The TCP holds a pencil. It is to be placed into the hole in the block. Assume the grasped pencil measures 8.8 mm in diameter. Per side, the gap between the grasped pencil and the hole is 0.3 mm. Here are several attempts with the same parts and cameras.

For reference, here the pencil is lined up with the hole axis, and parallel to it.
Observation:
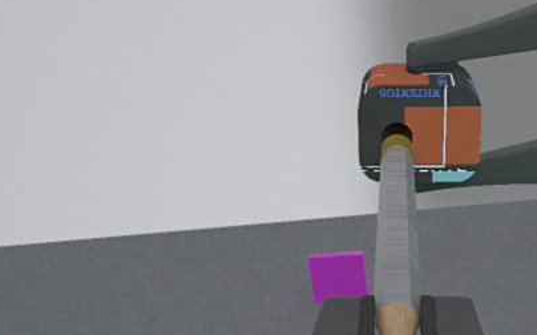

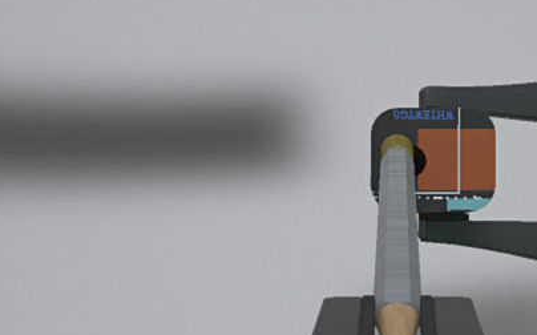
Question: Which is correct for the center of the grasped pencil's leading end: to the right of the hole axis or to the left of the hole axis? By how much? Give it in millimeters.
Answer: left, 3.8 mm
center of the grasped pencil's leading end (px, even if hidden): (397, 148)
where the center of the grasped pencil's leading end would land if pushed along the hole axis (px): (397, 149)
